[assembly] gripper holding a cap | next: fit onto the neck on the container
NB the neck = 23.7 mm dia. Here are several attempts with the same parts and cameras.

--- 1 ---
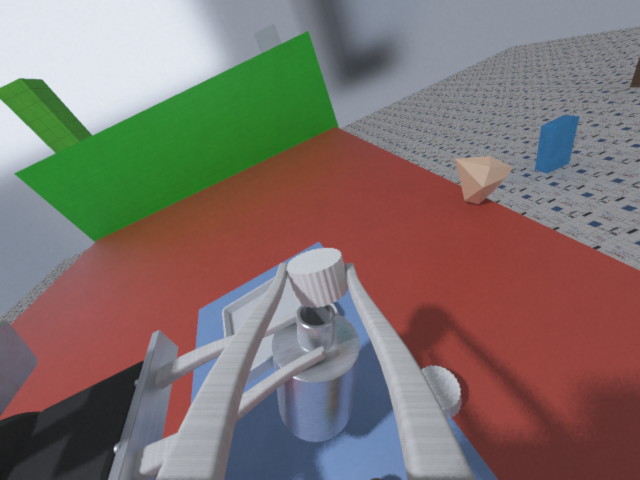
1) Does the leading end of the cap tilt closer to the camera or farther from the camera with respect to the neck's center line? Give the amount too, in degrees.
8.3° closer

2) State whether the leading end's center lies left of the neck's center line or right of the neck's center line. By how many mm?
3.5 mm right

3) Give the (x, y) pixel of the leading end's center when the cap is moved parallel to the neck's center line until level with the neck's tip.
(321, 312)

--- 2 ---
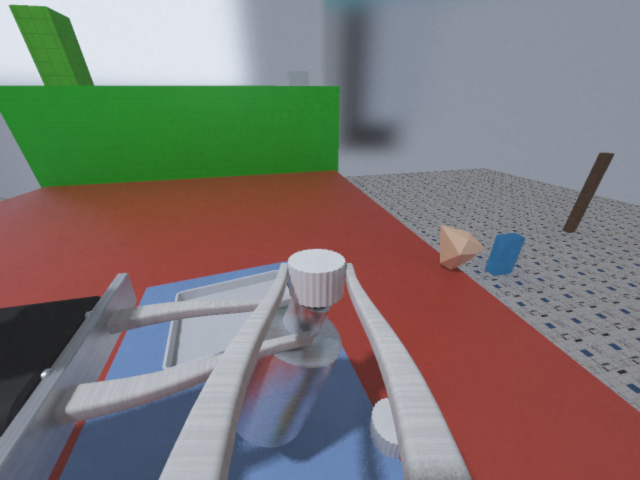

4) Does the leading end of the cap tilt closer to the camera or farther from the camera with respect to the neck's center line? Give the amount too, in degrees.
5.9° farther

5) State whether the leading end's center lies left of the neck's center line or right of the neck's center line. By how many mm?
0.5 mm right

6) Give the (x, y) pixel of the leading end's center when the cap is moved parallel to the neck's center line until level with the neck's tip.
(312, 300)

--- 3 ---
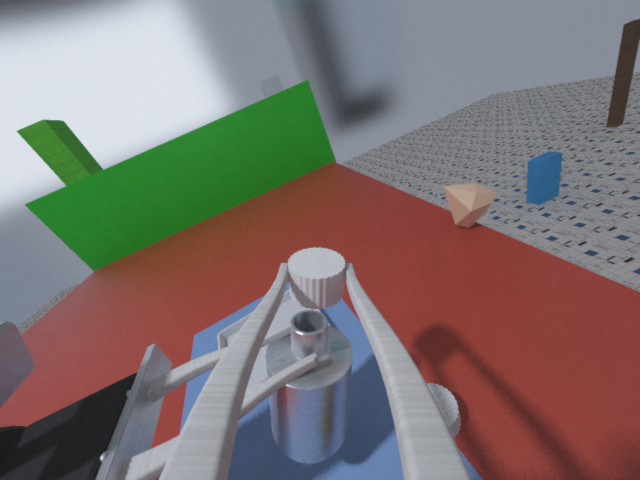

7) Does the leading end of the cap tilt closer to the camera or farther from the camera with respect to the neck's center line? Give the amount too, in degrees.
7.6° farther

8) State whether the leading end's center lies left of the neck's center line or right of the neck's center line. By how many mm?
4.5 mm right

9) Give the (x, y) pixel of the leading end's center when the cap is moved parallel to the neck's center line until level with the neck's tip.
(316, 322)

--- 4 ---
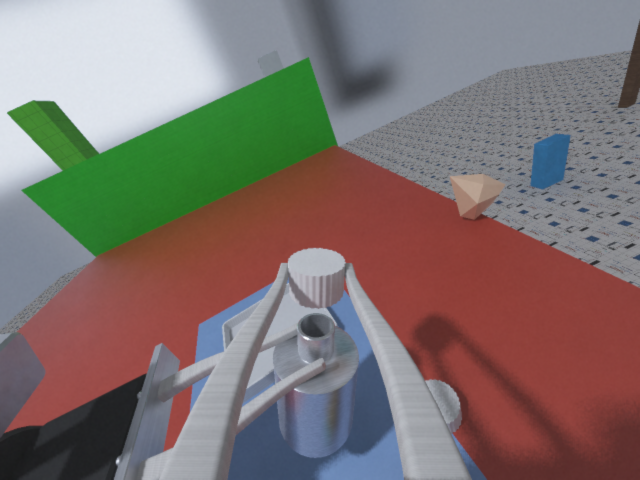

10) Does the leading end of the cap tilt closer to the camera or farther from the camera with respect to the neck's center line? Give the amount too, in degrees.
0.1° farther

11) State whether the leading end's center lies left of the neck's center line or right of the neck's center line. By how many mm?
0.3 mm right

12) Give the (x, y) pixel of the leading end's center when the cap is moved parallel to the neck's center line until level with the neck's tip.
(316, 325)

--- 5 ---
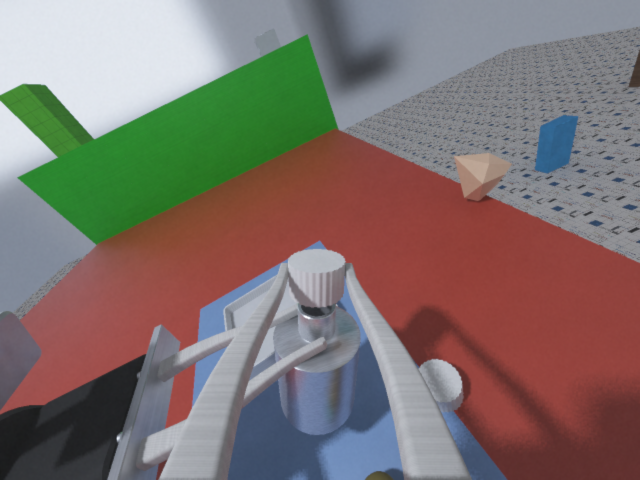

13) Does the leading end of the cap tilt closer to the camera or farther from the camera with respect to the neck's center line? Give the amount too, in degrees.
6.9° closer

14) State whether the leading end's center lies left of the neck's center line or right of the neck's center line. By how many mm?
0.0 mm

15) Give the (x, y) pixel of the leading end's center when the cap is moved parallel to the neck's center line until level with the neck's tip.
(316, 307)

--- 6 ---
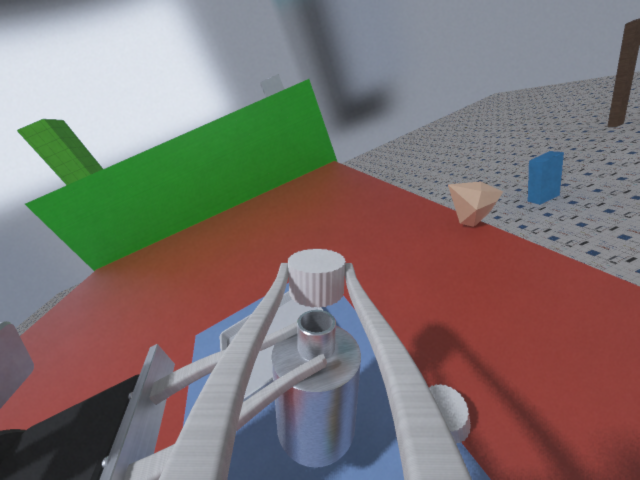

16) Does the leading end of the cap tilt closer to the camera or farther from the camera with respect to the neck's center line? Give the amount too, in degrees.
0.0°

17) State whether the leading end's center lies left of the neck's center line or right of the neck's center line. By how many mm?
0.0 mm

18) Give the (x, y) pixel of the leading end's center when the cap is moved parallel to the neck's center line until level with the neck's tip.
(316, 321)

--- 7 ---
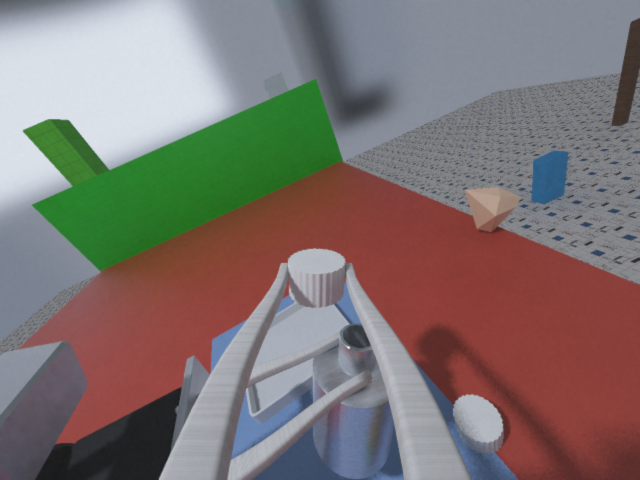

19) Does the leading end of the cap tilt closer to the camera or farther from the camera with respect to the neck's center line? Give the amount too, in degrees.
0.8° farther

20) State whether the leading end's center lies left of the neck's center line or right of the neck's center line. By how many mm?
26.0 mm left

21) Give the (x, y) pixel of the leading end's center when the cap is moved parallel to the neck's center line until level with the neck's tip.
(316, 332)

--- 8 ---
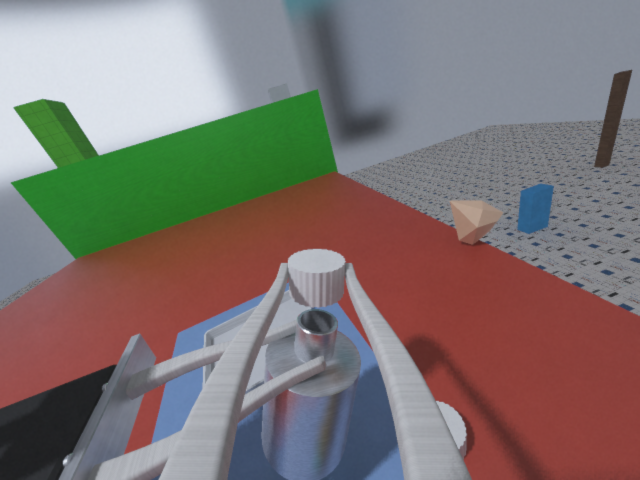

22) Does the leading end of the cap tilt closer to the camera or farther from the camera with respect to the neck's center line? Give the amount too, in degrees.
2.8° farther

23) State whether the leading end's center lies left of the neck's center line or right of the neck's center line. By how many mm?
2.5 mm left

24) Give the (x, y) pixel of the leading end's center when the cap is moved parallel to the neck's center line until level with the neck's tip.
(314, 312)
